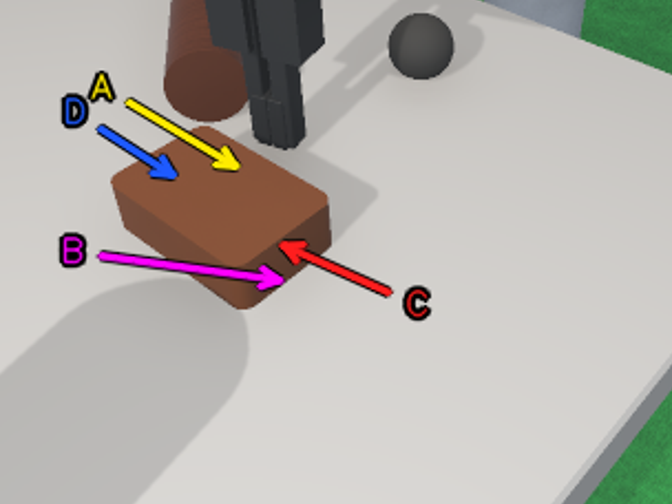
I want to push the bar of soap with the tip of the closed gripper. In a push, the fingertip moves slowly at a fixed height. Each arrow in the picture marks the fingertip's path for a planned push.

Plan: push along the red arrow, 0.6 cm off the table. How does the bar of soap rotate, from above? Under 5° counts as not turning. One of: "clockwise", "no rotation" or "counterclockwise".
no rotation
